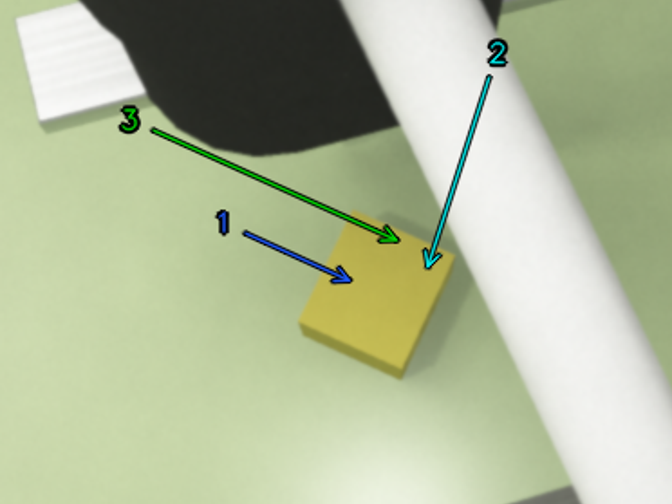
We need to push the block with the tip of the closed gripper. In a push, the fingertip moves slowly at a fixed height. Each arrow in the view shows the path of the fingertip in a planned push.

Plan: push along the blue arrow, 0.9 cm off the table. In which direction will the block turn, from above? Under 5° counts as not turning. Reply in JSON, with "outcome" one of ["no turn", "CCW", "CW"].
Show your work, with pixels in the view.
The push goes from (245, 233) to (349, 280).
In the view, it goes mostly right.
The center of mass is at (377, 296).
The push's line passes through the center of mass.
Pushing right, through the center of mass, slides it with almost no turn.
Answer: {"outcome": "no turn"}
